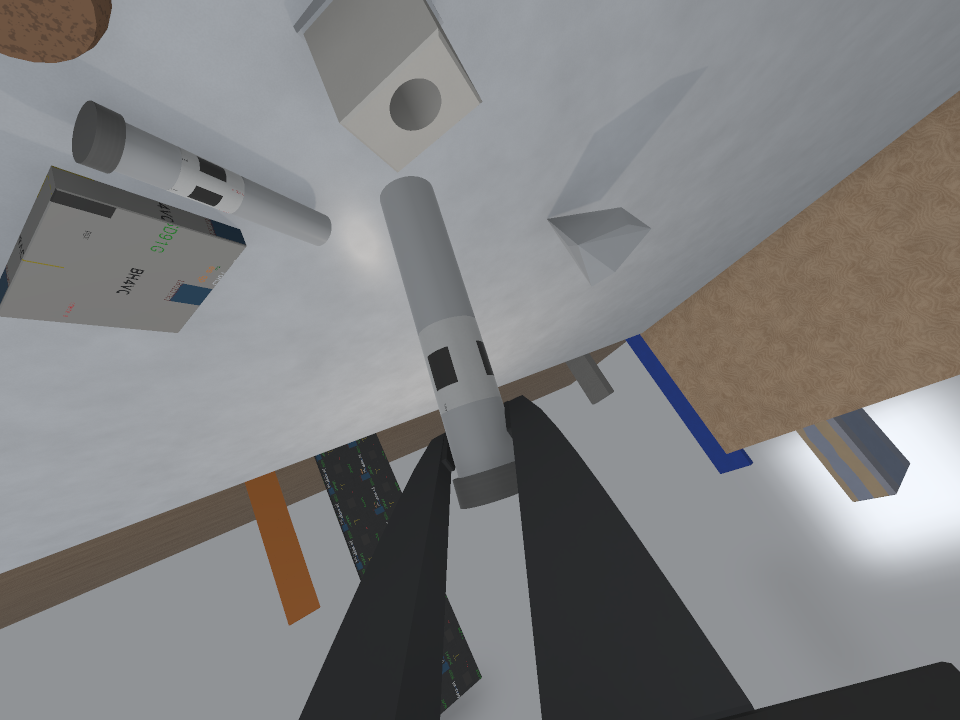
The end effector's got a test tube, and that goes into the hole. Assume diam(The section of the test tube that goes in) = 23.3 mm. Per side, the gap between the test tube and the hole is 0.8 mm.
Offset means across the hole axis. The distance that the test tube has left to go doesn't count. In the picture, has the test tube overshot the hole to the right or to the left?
It has overshot to the left.
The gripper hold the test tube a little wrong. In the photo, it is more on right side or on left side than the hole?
Left side
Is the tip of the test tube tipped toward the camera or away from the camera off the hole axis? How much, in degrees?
Toward, 1.5°
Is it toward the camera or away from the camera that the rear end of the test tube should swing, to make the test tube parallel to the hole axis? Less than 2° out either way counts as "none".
none
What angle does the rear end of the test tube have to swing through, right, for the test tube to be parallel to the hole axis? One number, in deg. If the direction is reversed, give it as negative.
+5.9
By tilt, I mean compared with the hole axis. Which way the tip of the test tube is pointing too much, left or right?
It points too much to the right.
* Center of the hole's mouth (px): (415, 106)
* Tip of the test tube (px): (406, 194)
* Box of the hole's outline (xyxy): [389, 78, 441, 130]
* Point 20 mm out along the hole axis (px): (431, 138)
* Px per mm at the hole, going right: 2.2
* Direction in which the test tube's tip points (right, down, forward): [-0.30, -0.93, 0.23]
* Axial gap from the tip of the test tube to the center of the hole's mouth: 42 mm
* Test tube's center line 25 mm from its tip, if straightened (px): (427, 241)
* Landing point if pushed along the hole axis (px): (375, 123)
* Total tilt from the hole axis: 6.1°
